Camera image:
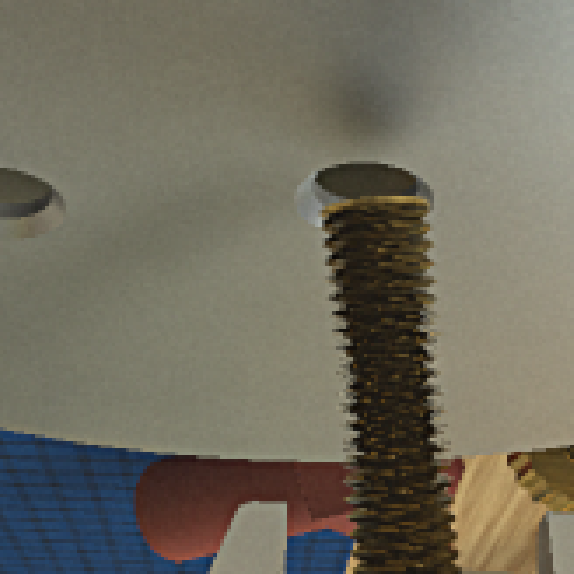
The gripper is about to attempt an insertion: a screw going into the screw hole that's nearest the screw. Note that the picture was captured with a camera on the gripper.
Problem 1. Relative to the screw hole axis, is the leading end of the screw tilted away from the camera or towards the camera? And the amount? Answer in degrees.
towards, 24°
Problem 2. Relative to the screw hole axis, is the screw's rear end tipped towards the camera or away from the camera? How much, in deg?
away, 24°
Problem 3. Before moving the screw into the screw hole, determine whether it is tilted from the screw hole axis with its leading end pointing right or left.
left
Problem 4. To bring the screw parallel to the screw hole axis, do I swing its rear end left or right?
left
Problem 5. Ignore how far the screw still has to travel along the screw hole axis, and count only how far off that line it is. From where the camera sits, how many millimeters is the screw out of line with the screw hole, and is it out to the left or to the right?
1 mm, to the right
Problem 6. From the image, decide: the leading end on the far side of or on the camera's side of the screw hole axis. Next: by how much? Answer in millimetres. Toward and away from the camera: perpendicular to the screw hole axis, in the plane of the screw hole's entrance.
camera's side, 9 mm
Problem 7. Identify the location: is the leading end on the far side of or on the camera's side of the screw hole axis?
camera's side
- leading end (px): (374, 204)
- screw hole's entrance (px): (364, 201)
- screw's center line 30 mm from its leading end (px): (404, 543)
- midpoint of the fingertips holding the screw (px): (416, 512)
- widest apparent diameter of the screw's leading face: 109 px
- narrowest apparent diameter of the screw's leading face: 16 px
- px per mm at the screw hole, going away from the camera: 5.6
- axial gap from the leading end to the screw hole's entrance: 6 mm
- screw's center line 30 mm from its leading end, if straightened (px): (369, 531)
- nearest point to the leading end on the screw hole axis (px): (363, 254)
